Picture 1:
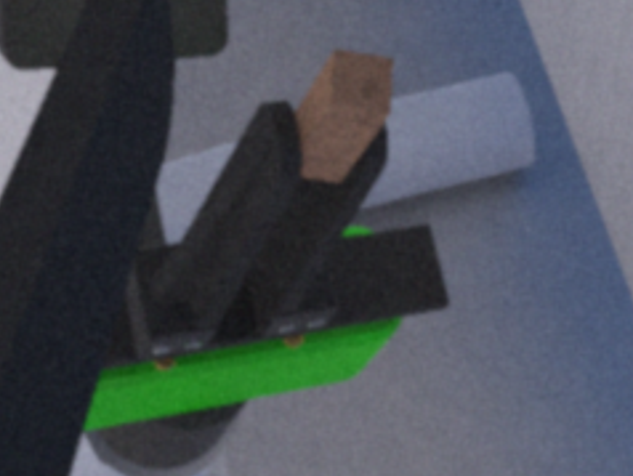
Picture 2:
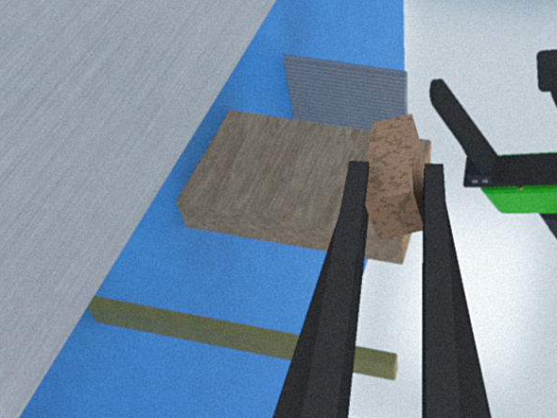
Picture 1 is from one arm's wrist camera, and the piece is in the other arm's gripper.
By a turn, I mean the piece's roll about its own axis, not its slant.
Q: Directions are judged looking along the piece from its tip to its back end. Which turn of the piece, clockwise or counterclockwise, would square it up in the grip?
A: counterclockwise

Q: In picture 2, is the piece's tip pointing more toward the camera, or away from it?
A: away

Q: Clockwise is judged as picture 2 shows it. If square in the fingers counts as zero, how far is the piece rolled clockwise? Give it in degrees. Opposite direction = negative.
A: -16

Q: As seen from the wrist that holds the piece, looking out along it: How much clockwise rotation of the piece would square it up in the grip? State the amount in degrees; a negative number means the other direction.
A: +16
